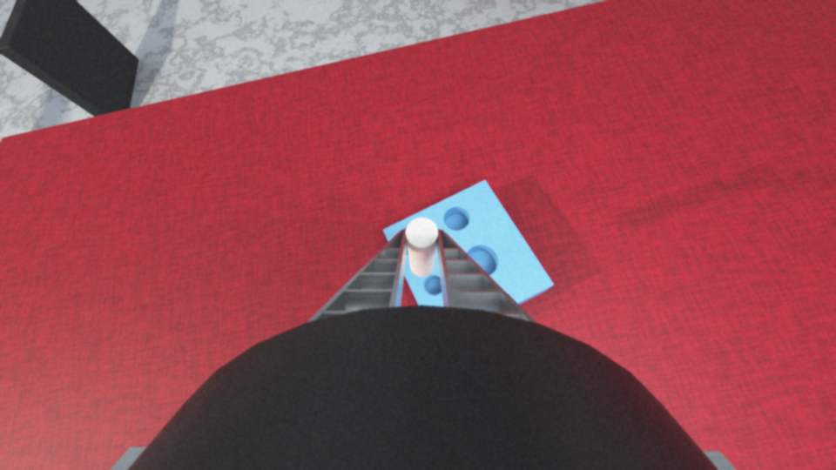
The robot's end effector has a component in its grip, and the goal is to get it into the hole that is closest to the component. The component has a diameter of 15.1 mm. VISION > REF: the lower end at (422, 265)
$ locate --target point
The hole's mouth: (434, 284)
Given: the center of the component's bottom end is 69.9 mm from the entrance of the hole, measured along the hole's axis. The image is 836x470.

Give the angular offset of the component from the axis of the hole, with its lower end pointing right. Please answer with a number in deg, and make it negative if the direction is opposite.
-6
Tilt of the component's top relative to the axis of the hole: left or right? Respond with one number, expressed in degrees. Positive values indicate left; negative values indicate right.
-6
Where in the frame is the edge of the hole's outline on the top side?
(434, 274)
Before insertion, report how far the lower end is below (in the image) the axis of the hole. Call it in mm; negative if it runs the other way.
+2.5
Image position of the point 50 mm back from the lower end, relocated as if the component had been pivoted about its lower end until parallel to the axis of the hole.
(412, 238)
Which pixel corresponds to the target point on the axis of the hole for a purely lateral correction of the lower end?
(427, 261)
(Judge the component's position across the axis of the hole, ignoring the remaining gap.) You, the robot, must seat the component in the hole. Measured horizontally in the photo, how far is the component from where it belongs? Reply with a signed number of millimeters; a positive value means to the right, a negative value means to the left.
-3.5 mm
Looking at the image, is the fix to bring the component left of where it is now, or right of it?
The fix is to bring it right.
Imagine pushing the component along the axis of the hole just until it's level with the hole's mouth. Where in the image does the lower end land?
(430, 287)
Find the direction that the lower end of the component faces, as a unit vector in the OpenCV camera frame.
[0.01, 0.35, 0.94]
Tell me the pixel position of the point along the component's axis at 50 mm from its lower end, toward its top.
(421, 238)
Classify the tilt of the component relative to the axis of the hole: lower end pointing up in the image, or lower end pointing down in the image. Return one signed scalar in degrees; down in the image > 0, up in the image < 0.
0
